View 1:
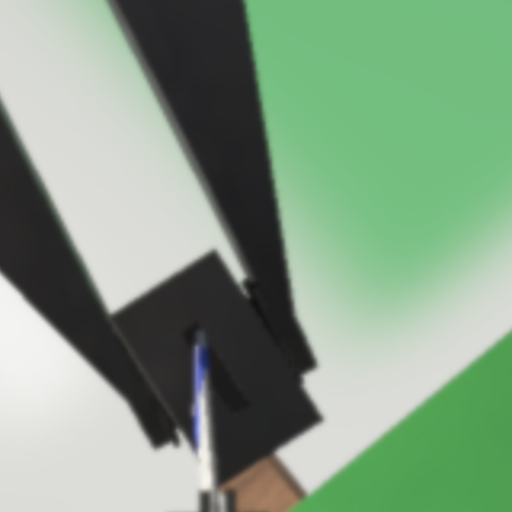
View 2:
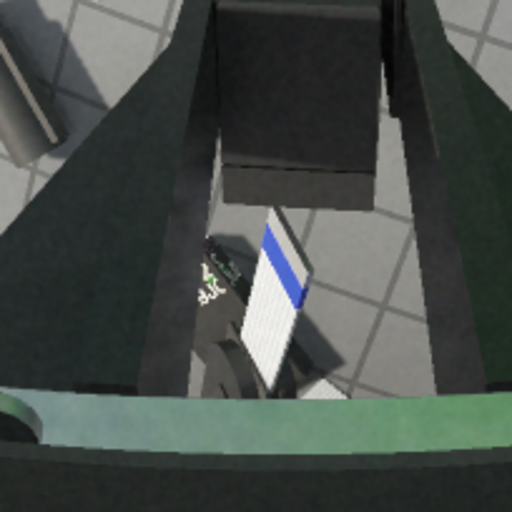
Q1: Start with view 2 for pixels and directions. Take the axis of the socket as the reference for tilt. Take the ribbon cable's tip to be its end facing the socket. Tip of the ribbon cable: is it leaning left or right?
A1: Right.
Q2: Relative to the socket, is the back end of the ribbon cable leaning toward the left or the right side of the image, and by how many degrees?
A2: Toward the left side, 9 degrees
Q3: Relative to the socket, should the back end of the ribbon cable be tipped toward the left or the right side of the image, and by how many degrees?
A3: Toward the right side, 9 degrees
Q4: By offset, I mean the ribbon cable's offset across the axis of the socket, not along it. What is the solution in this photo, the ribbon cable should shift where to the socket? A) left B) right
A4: B
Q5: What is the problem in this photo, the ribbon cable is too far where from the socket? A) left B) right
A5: A
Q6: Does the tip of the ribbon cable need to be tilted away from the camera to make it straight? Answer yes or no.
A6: yes
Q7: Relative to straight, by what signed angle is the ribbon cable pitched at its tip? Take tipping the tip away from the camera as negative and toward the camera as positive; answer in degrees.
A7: +25°
